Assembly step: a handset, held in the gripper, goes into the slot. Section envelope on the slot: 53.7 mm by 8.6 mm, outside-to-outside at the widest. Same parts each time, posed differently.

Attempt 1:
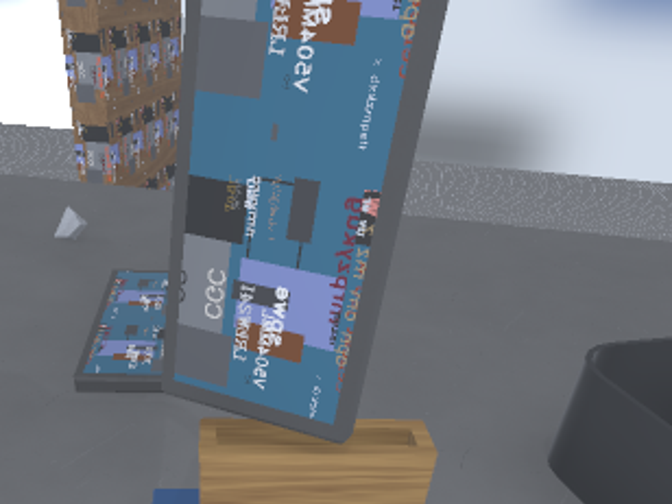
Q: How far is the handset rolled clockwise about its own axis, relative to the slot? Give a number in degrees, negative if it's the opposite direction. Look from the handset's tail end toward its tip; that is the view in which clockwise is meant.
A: 27

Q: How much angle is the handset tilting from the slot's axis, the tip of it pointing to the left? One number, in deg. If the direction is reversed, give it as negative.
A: 5

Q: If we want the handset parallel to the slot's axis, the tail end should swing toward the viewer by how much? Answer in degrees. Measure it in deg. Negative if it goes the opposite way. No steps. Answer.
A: 11

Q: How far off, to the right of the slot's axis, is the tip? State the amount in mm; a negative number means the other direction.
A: -17
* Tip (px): (253, 415)
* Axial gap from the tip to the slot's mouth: 5 mm

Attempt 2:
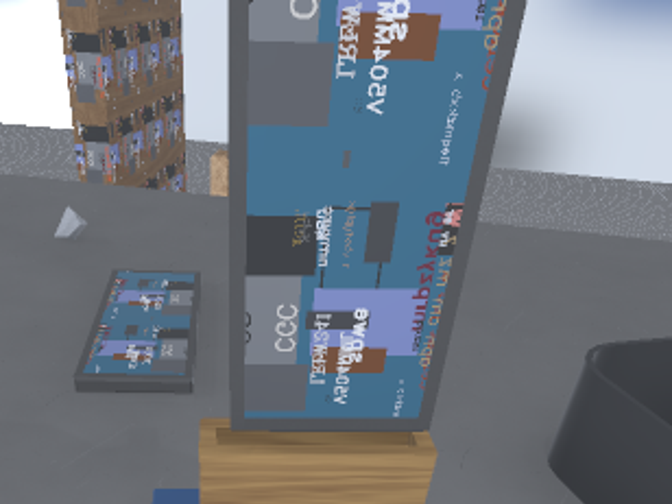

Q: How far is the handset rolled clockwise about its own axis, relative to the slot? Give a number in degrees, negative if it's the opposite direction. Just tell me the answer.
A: 1

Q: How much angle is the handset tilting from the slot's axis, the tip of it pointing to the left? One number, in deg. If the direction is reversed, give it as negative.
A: -1

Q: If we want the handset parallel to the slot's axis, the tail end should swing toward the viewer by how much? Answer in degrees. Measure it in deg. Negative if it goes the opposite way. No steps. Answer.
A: -1

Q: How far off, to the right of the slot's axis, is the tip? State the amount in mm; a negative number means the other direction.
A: 3

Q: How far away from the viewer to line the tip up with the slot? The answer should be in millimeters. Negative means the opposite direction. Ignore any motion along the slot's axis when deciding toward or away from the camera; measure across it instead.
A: -1
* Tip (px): (328, 426)
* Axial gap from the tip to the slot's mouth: 3 mm

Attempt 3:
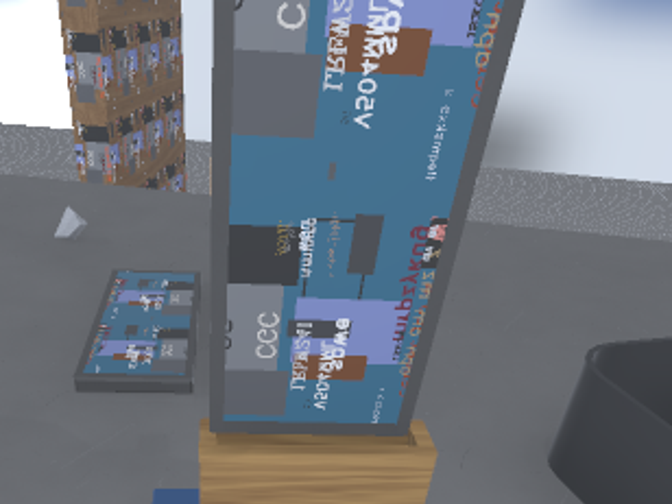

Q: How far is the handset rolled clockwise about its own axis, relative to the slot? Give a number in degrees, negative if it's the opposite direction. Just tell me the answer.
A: 0

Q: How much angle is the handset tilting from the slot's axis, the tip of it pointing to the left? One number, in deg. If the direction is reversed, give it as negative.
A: 2

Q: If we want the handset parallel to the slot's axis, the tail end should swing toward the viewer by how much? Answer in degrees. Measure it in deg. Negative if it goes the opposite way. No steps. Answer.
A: -4

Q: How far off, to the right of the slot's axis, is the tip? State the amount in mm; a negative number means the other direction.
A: -3
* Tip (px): (307, 429)
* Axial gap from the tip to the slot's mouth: 2 mm

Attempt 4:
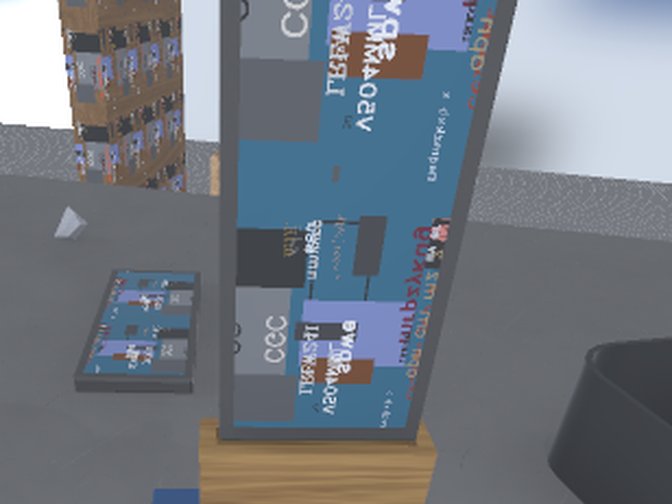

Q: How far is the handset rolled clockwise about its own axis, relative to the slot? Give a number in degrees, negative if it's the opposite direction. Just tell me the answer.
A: 0

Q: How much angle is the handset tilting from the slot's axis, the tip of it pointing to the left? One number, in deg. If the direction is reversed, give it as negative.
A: 0

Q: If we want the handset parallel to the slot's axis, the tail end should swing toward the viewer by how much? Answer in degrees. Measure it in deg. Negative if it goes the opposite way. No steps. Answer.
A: 0

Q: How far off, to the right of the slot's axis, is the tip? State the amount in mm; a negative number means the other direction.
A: 0

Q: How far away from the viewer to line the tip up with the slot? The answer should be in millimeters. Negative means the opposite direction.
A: 0
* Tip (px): (316, 435)
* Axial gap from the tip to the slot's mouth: 0 mm

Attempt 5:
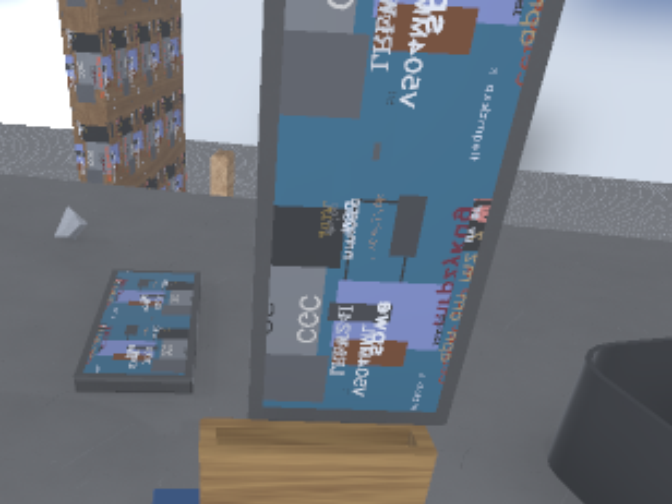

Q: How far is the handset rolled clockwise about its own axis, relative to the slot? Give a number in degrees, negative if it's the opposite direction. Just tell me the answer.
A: 2

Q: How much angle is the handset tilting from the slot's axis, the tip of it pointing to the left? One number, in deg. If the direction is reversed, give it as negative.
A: 0

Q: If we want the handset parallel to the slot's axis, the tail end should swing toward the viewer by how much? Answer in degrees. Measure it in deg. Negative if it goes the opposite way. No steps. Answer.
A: -2

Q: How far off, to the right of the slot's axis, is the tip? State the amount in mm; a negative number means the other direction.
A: 7

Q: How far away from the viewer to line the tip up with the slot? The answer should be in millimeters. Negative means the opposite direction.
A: -4
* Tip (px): (345, 417)
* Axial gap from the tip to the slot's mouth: 5 mm

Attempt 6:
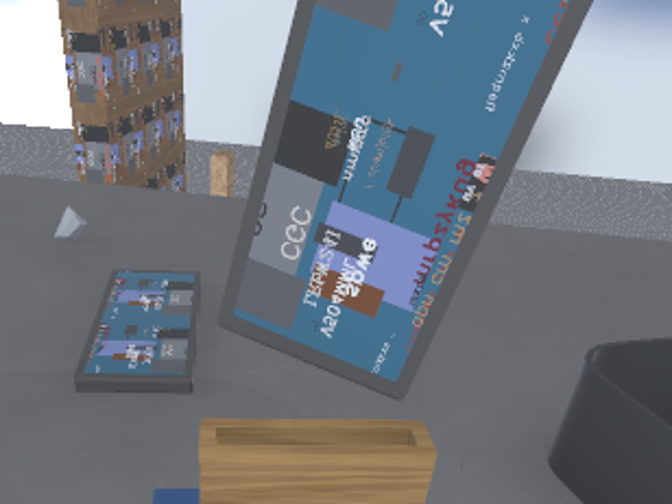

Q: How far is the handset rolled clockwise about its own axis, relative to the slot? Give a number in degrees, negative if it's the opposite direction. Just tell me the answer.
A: 22

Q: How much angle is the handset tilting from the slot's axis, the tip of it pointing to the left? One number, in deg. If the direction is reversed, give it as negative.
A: 13

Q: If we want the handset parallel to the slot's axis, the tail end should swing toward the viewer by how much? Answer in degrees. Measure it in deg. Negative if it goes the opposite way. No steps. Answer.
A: 2

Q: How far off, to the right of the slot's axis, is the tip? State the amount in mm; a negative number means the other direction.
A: -4

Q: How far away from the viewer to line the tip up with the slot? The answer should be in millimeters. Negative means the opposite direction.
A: -9
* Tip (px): (310, 360)
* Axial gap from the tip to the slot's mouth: 17 mm

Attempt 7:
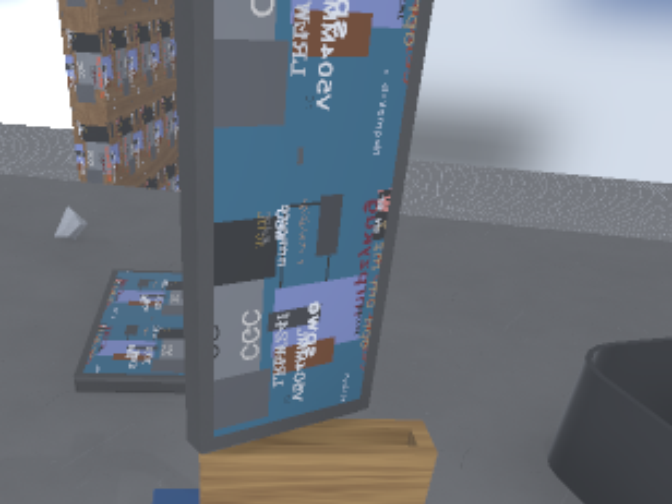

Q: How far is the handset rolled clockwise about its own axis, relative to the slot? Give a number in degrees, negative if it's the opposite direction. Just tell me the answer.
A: -28

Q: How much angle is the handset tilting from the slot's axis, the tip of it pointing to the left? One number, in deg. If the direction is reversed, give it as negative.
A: 0

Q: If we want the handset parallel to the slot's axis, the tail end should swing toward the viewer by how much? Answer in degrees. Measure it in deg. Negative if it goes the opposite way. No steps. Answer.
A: 2

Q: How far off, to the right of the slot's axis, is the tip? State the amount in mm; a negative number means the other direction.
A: -9

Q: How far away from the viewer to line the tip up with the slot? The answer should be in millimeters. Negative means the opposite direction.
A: 1
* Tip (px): (282, 427)
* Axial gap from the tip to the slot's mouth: 3 mm

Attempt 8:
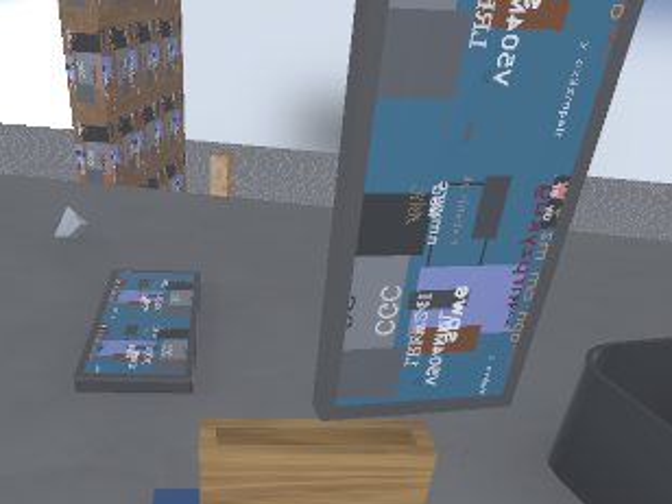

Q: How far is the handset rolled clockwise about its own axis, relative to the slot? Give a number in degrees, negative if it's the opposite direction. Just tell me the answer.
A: -8

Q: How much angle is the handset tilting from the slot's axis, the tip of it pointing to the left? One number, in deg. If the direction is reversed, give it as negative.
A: 0

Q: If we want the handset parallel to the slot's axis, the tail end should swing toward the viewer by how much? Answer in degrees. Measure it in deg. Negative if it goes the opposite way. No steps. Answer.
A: 0

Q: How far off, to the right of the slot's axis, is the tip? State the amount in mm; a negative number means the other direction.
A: 24

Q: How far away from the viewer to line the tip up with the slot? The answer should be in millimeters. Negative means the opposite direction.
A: -6
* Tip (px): (411, 409)
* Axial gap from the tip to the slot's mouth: 9 mm
